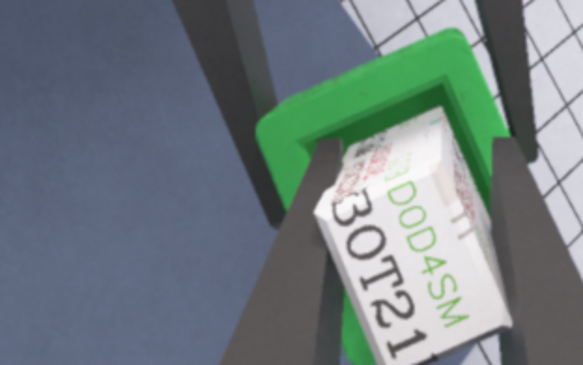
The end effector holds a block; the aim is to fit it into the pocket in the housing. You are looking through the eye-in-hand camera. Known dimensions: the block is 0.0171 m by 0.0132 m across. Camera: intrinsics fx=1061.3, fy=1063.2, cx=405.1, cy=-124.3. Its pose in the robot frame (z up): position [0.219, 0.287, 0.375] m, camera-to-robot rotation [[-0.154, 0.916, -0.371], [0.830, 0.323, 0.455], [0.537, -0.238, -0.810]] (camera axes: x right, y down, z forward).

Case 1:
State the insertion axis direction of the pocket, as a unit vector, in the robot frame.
[-0.28, 0.50, -0.82]
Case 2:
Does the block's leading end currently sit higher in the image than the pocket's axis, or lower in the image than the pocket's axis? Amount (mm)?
higher, 2.5 mm
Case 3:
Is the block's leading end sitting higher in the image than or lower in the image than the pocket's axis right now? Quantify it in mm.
higher, 2.5 mm
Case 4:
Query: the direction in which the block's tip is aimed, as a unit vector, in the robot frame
[-0.29, 0.51, -0.81]
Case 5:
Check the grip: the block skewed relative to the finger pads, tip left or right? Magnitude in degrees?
right, 1°
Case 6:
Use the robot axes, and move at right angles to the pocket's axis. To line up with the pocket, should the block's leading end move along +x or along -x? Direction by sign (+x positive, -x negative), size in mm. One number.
2.6
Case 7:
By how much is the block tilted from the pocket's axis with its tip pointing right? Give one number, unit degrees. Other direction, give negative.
1
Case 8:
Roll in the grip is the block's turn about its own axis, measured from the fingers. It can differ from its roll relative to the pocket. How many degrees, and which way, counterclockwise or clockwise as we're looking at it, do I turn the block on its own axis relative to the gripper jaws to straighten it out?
23 degrees clockwise
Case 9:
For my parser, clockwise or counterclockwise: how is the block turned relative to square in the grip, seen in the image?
counterclockwise
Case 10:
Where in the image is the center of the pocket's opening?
(409, 199)
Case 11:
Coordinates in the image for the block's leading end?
(421, 185)
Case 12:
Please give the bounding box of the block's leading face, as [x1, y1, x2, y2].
[359, 114, 483, 257]
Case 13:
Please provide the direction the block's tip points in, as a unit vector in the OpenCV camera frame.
[0.03, 0.09, 0.99]
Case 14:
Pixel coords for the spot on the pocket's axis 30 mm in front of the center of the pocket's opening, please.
(403, 257)
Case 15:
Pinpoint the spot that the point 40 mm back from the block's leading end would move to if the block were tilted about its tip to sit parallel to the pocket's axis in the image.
(417, 267)
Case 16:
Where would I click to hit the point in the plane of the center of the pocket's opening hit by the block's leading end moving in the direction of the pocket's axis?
(421, 180)
